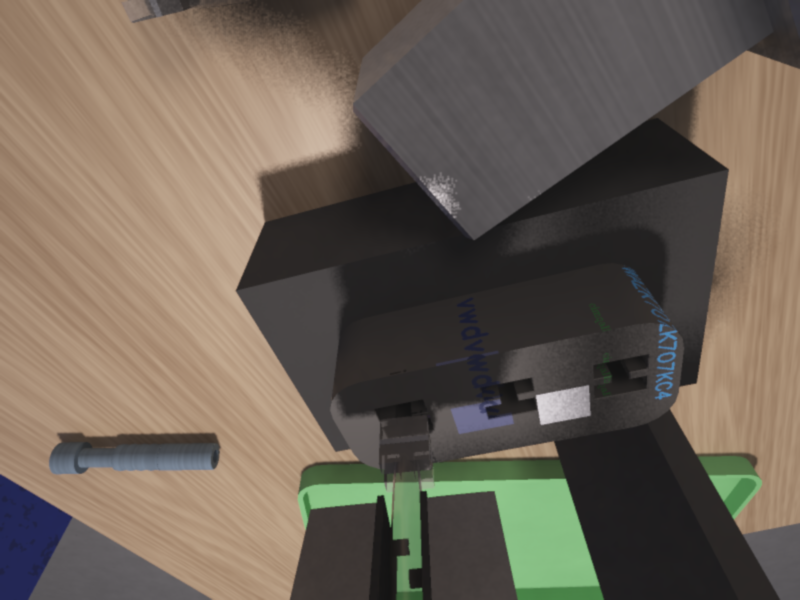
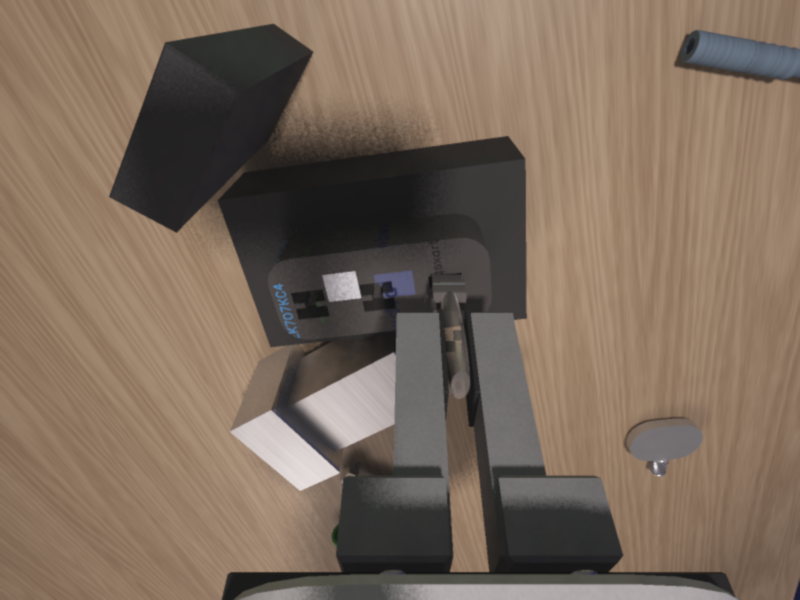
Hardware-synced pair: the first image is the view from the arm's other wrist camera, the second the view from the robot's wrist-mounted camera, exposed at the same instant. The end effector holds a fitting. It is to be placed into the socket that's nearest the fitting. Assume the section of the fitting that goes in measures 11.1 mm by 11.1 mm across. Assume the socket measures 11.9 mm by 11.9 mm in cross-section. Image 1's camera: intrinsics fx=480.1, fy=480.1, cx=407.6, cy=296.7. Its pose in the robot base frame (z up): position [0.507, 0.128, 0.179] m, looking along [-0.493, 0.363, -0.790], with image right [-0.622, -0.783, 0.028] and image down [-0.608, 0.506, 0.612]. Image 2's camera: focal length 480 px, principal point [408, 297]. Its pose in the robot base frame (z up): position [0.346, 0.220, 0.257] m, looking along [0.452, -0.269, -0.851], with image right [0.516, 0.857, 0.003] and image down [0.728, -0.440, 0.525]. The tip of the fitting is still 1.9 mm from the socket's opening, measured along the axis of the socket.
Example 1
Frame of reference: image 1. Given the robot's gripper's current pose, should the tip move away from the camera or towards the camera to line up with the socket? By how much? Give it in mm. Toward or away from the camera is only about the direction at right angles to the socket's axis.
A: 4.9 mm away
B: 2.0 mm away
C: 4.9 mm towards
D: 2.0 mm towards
D
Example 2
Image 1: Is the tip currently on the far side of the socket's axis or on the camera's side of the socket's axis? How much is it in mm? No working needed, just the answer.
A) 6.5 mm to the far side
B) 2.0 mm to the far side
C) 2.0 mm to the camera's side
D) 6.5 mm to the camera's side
B
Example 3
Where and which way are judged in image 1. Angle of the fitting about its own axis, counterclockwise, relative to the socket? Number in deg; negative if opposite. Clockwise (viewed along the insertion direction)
-8
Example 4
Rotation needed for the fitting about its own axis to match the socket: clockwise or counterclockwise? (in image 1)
counterclockwise
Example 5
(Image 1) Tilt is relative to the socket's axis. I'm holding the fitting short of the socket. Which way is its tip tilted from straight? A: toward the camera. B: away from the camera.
B
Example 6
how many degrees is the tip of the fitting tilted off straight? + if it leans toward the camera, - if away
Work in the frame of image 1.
-2°
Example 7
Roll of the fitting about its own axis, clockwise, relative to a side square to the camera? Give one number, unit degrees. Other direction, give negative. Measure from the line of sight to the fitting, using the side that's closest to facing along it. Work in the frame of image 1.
-7
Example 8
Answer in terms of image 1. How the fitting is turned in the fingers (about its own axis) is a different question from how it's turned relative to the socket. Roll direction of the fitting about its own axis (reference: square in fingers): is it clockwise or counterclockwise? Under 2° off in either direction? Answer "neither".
neither
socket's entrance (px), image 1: [404, 419]
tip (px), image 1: [406, 431]
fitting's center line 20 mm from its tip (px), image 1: [408, 508]
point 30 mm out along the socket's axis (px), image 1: [408, 545]
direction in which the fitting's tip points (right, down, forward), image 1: [-0.02, -0.58, 0.81]
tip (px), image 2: [446, 286]
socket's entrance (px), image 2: [446, 288]
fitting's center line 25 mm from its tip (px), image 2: [452, 328]
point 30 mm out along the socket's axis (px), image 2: [453, 337]
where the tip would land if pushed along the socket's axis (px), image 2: [446, 284]
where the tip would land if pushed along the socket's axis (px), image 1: [406, 425]
